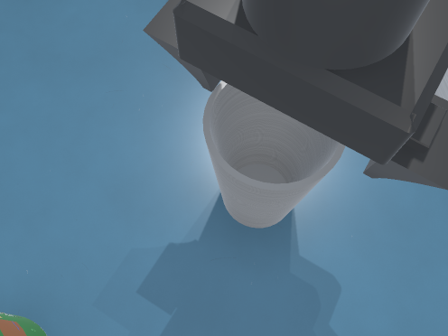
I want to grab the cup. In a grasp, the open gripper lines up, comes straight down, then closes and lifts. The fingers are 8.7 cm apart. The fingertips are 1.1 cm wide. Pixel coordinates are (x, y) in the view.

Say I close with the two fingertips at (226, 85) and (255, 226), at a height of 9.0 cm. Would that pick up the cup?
Yes.
